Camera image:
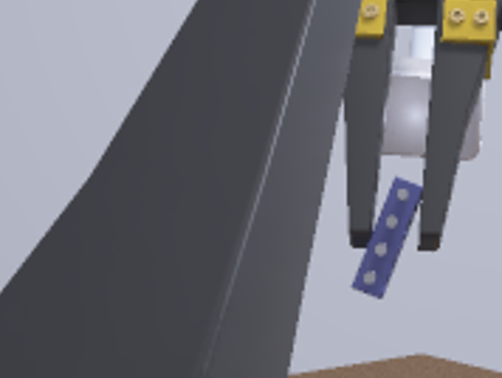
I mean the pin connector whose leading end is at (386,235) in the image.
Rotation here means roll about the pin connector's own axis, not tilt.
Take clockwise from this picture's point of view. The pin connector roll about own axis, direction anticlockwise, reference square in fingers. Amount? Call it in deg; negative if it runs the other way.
-17.7
